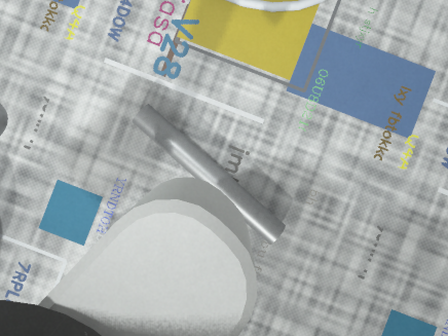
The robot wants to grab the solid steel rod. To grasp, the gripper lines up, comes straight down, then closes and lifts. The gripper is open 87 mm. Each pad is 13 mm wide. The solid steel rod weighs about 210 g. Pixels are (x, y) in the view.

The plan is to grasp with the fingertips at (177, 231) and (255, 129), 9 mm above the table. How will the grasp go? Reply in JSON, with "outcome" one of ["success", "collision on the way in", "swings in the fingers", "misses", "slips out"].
{"outcome": "success"}
